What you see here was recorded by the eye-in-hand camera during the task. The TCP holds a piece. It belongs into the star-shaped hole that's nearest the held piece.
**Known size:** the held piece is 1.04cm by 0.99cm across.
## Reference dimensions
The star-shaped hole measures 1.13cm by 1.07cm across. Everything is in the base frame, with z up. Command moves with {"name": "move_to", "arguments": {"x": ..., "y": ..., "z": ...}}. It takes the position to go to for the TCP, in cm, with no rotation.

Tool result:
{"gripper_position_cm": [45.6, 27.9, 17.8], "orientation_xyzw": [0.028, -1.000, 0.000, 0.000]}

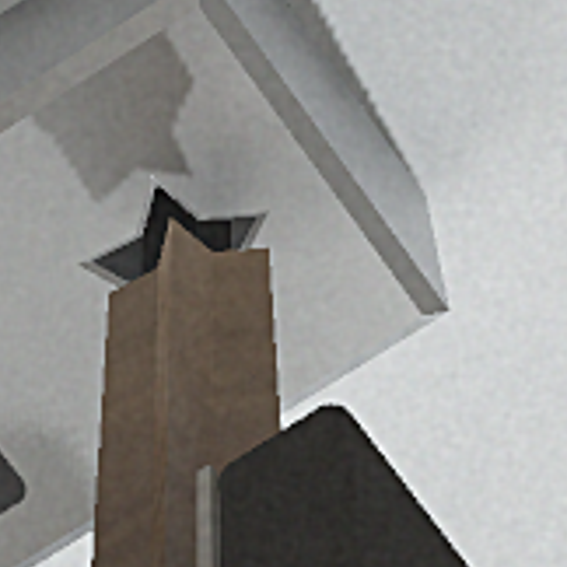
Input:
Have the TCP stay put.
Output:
{"name": "move_to", "arguments": {"x": 45.6, "y": 27.9, "z": 17.8}}
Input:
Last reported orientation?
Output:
[0.028, -1.000, 0.000, 0.000]
